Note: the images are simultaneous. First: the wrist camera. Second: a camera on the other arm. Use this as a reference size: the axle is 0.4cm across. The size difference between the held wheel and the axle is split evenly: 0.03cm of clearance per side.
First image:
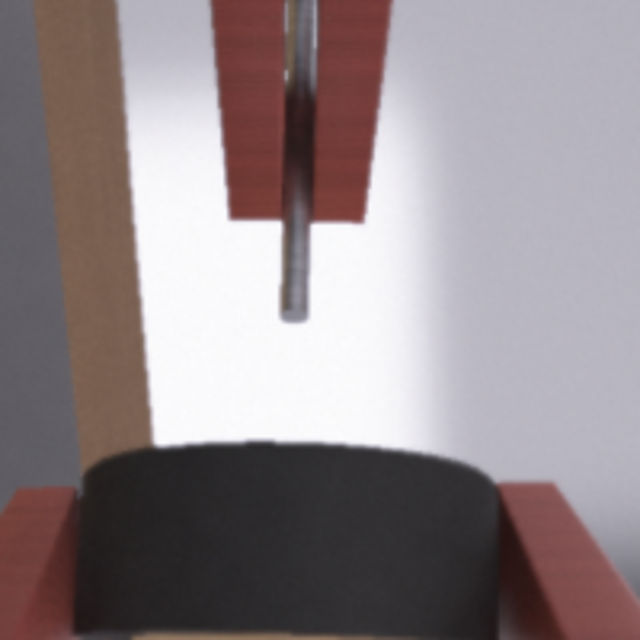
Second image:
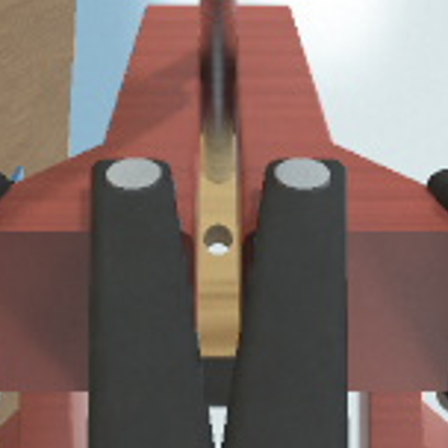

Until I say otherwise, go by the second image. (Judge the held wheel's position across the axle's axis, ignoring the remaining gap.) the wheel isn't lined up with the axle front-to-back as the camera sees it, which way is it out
forward, toward the camera
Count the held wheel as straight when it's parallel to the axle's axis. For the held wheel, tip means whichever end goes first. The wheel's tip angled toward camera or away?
toward
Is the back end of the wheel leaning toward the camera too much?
No
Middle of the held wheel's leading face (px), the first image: (289, 481)
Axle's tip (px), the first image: (294, 317)
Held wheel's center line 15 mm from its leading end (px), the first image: (286, 614)
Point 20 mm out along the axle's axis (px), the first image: (290, 470)
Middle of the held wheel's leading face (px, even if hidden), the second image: (218, 239)
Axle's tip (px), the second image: (218, 170)
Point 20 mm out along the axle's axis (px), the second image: (218, 220)
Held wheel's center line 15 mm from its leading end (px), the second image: (217, 254)
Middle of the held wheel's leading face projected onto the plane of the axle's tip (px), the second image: (218, 185)
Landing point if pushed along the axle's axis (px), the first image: (294, 309)
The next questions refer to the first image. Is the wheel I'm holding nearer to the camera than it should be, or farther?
It's nearer than it should be.
